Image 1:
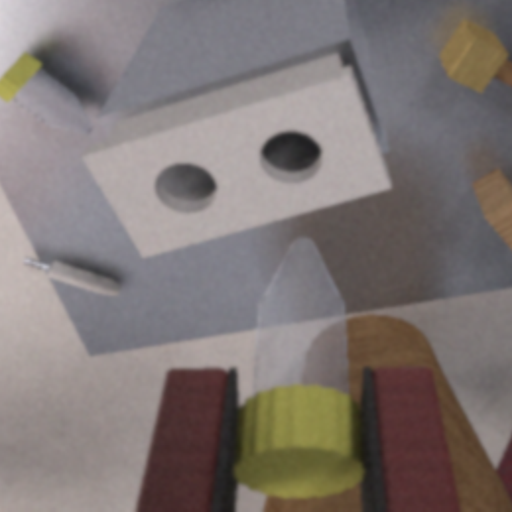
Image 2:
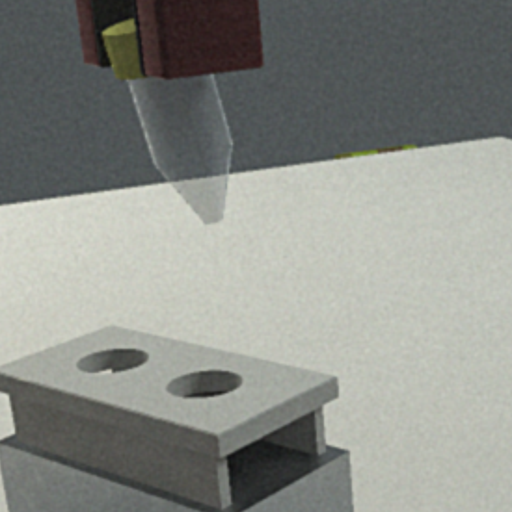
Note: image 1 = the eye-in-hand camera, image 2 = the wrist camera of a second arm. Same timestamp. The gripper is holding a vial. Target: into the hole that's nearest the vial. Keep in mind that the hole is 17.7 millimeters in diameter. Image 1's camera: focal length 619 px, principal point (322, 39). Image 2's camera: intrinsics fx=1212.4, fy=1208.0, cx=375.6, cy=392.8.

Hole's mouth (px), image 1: (291, 157)
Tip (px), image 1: (303, 243)
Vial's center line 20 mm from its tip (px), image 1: (301, 331)
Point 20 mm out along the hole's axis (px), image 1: (289, 205)
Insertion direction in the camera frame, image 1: [-0.02, -0.42, 0.91]
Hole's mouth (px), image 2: (204, 383)
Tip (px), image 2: (213, 220)
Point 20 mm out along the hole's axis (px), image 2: (195, 301)
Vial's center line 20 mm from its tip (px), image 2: (187, 132)
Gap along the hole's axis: 38 mm
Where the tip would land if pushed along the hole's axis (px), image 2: (230, 382)
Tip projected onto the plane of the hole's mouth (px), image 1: (303, 143)
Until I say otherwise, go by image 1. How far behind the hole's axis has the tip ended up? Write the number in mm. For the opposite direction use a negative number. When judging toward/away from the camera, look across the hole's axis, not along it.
-5
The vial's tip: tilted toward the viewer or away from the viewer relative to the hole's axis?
Toward
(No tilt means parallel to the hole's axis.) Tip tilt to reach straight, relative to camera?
11° away from the camera.
